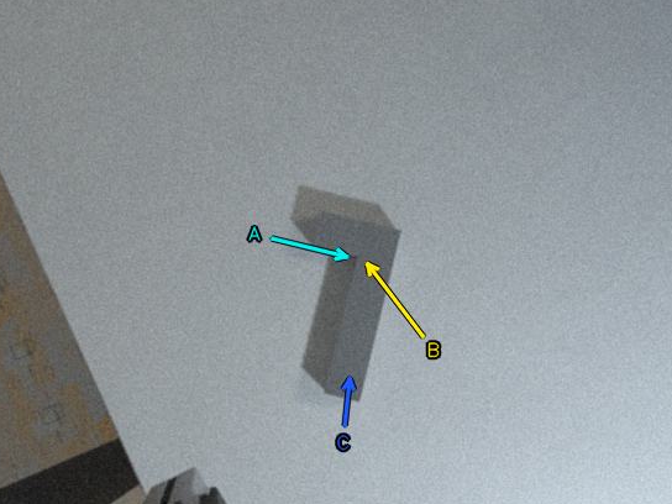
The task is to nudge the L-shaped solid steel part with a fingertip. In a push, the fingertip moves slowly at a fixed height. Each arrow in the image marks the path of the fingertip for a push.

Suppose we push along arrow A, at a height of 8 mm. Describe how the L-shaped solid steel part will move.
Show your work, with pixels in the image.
The push goes from [272, 238] to [346, 256].
In the image, it goes mostly right.
The center of mass is at [358, 295].
The push's line passes above the center of mass.
Pushing right, above the center of mass, turns it clockwise.
Answer: It slides, and turns clockwise by about 20° (seen from above).
